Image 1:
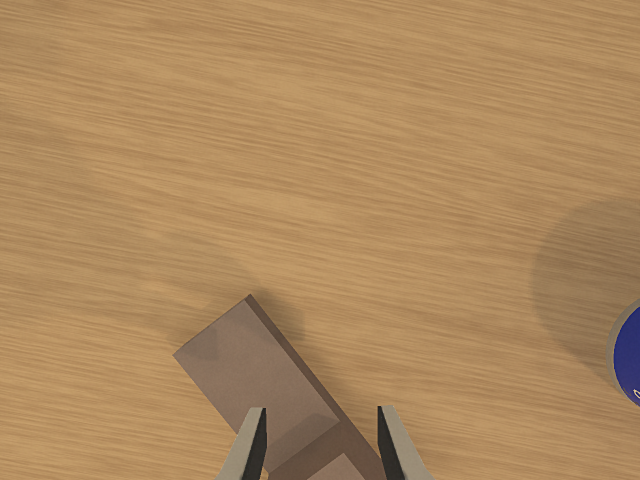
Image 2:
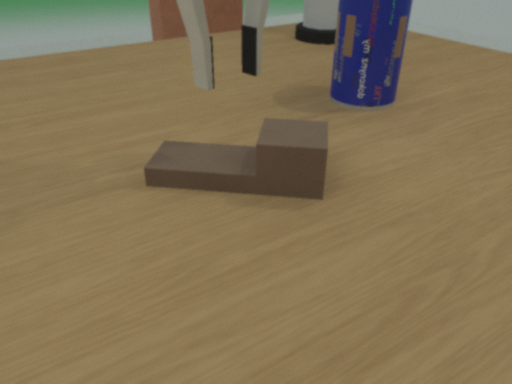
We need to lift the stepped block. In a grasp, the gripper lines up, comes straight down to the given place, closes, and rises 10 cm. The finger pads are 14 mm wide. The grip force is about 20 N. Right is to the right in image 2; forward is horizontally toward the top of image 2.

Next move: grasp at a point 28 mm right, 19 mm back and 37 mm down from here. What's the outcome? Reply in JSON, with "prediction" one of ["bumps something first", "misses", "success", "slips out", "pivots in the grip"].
{"prediction": "slips out"}
